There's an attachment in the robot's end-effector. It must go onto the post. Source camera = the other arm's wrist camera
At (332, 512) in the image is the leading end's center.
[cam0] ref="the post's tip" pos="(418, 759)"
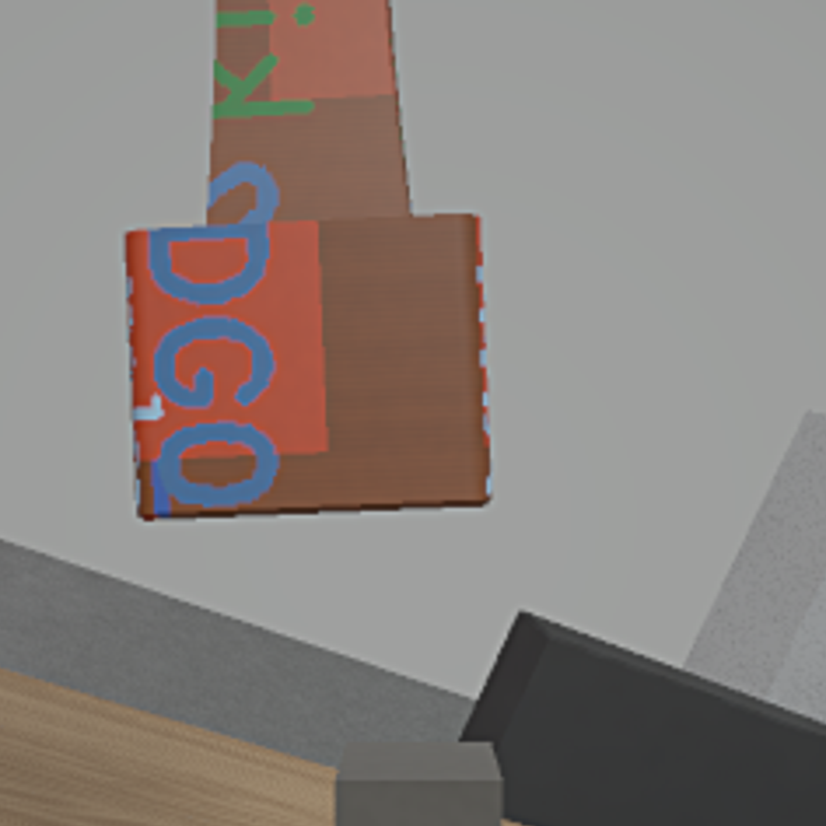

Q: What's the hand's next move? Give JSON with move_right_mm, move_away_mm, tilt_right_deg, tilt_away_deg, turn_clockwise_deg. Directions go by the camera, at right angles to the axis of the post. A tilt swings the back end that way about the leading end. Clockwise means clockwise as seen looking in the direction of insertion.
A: {"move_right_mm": 3.9, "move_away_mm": -10.5, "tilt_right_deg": 2, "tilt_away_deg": 0, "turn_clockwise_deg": -2}
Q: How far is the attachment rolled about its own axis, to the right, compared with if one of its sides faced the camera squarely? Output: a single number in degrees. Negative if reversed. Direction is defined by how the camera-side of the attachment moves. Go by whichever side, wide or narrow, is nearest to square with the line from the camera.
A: -6
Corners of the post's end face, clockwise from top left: (346, 741), (490, 741), (502, 780), (334, 780)
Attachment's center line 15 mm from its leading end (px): (319, 211)
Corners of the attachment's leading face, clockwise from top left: (130, 521), (209, 517), (487, 506), (493, 506)
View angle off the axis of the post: 80°
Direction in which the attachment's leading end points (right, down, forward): [0.04, 1.00, 0.01]
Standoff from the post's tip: 10.4 mm
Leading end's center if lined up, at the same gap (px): (418, 513)
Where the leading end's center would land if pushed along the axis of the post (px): (332, 721)
